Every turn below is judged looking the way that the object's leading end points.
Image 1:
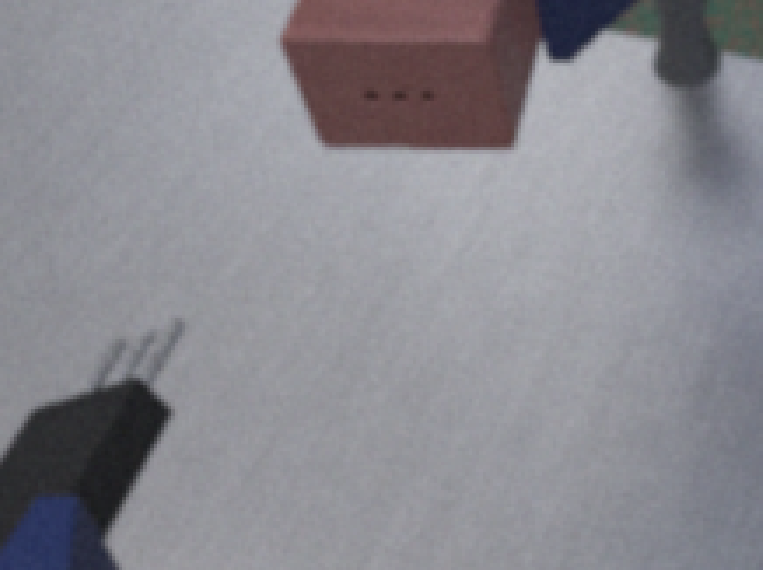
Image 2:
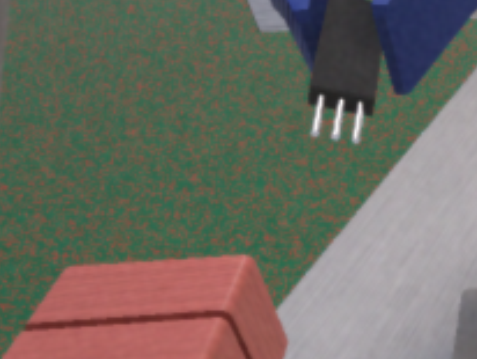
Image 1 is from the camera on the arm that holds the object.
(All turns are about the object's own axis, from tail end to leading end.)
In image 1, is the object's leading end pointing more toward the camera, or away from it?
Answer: away

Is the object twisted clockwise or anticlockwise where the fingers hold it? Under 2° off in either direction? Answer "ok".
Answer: anticlockwise

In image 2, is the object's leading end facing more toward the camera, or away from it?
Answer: toward

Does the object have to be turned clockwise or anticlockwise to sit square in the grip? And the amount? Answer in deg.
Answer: clockwise, 20°
